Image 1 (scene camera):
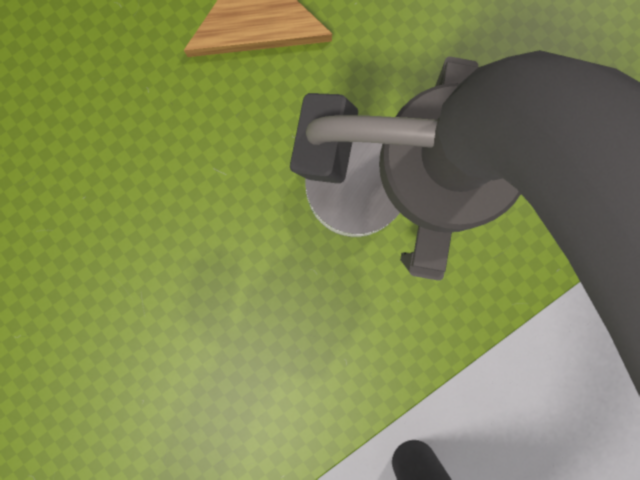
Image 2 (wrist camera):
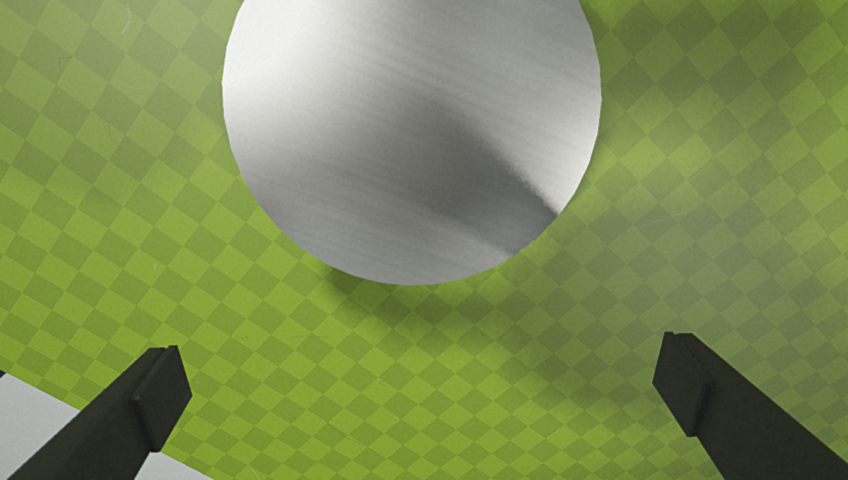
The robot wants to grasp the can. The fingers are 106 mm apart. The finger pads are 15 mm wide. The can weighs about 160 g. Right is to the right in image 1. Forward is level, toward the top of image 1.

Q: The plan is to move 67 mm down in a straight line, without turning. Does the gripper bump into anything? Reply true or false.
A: true
